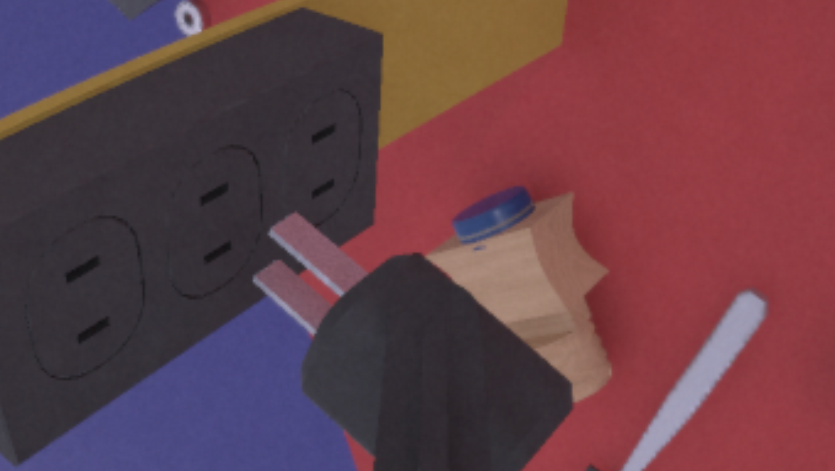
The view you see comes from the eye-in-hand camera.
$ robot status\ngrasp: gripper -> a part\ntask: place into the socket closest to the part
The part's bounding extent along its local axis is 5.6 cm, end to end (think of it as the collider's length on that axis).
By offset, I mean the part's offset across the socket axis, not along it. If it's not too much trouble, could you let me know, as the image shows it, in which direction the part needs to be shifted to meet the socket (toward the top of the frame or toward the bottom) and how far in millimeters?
Toward the bottom of the frame, 1 mm
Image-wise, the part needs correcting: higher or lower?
Lower
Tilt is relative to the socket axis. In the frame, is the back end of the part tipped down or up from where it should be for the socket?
down
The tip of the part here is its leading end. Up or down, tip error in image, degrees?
Up 12°
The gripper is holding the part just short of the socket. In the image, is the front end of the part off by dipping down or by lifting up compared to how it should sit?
up
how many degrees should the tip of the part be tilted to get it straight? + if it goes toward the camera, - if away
-16°
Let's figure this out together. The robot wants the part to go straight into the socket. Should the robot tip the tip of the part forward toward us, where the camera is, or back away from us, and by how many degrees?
Back away from us, 16 degrees.
